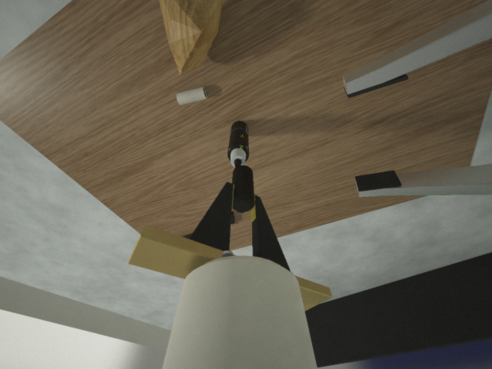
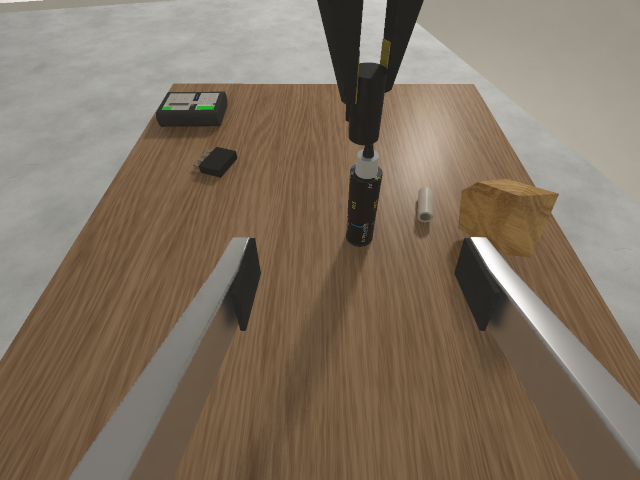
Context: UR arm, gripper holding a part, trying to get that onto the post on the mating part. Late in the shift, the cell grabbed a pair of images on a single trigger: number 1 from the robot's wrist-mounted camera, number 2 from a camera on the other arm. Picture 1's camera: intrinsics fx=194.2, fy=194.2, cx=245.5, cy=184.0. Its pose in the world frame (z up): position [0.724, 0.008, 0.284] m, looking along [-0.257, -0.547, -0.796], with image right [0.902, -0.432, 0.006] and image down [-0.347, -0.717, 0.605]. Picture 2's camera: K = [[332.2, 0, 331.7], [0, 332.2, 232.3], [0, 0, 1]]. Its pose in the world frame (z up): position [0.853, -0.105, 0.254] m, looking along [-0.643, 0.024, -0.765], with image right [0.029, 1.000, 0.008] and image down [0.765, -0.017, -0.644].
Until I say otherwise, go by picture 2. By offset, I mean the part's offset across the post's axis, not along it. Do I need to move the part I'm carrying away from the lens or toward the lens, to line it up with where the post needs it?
I need to move it away from the lens.
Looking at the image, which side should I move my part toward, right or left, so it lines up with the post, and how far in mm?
Right, 4.1 mm
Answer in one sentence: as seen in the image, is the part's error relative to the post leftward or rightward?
Its error is leftward.
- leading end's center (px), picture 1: [242, 173]
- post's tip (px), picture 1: [237, 167]
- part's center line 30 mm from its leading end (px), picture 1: [242, 195]
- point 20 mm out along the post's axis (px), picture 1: [236, 179]
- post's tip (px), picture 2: [369, 142]
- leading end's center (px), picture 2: [363, 136]
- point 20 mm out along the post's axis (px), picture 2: [372, 113]
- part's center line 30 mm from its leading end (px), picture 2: [367, 88]
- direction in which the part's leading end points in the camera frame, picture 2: [-0.01, 0.64, 0.77]
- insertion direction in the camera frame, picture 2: [-0.01, 0.64, 0.77]
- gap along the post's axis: 0.67 cm
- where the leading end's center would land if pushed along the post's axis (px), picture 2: [362, 145]
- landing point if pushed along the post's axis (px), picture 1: [242, 169]
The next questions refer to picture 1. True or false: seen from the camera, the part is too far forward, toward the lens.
False
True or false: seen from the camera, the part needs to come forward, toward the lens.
True
